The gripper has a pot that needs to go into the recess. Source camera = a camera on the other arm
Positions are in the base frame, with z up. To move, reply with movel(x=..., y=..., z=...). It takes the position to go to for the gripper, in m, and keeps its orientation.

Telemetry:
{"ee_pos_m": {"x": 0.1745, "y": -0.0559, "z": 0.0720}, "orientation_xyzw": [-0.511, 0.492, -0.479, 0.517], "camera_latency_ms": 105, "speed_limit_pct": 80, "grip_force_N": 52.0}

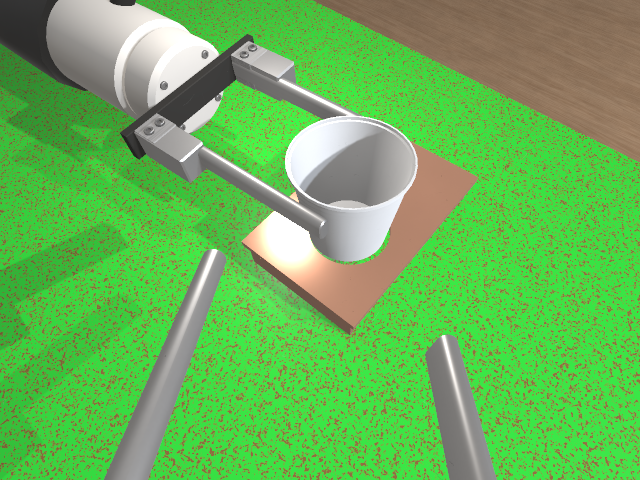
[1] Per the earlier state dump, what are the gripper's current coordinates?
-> {"x": 0.1745, "y": -0.0559, "z": 0.0720}
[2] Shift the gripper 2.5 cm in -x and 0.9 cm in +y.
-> movel(x=0.1495, y=-0.0469, z=0.0720)
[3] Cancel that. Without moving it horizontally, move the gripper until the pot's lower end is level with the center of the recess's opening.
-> movel(x=0.1745, y=-0.0559, z=0.0692)
